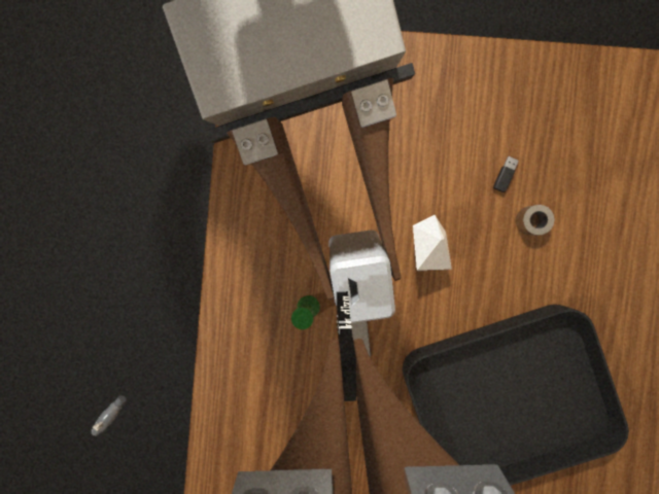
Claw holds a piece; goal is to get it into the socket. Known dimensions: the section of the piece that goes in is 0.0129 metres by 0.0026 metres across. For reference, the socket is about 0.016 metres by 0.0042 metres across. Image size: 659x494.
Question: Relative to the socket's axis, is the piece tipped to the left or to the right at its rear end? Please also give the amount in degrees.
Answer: 0 deg
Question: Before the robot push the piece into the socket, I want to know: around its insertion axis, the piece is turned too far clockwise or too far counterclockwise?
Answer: Too far clockwise
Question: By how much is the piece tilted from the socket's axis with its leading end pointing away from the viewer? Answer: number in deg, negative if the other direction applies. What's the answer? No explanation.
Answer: -1
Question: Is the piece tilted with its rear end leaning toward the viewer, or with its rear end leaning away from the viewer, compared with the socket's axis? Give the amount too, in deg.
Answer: Away, 1 deg
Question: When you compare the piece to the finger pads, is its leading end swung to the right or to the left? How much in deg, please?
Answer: 0 deg
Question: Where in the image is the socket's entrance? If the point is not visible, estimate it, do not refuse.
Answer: (353, 291)
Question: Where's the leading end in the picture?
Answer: (341, 295)
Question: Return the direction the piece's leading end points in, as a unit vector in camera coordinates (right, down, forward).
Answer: [-0.01, -0.37, 0.93]
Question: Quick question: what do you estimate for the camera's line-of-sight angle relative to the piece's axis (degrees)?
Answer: 29 deg
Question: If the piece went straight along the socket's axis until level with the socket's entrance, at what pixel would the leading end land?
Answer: (340, 293)
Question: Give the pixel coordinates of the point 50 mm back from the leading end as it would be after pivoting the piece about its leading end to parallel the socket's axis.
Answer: (346, 354)
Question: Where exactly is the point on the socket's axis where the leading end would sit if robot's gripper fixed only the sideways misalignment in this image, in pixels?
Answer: (354, 293)
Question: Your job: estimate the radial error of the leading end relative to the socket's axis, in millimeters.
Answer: 6.9 mm
